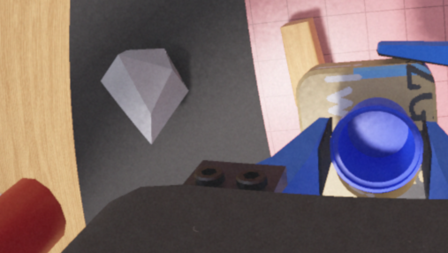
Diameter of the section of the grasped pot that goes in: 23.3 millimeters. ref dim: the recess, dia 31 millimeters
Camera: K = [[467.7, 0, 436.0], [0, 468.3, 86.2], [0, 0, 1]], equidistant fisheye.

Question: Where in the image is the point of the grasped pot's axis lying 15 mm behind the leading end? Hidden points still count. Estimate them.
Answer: (376, 145)
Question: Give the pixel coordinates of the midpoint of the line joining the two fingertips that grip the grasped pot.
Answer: (377, 139)
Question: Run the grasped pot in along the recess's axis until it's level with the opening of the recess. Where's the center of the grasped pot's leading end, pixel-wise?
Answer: (378, 128)
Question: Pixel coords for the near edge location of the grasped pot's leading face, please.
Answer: (380, 97)
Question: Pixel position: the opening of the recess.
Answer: (377, 163)
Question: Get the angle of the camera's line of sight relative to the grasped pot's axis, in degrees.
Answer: 21 degrees
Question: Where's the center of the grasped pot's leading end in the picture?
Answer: (378, 128)
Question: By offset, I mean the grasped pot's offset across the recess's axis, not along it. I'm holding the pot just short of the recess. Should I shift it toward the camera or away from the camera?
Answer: I should shift it away from the camera.
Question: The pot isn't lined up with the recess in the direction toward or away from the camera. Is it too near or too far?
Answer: Too near
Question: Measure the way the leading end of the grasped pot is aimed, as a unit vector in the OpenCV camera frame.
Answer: [-0.09, -0.27, 0.96]
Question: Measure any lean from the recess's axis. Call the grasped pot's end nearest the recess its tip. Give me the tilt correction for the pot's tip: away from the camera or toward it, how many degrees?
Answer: Away from the camera, 4°
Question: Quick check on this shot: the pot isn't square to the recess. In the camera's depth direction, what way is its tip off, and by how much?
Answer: Toward the camera, 4°
